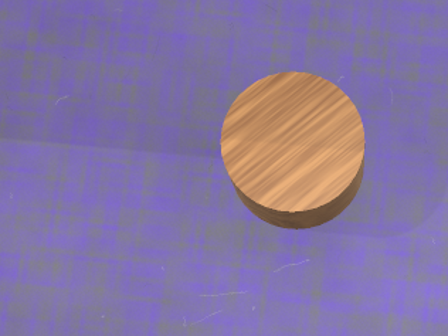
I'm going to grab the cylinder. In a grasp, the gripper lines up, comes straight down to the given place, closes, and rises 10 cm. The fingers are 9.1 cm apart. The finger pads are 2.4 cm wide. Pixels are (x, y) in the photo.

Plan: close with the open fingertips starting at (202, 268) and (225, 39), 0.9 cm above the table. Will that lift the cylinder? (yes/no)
no
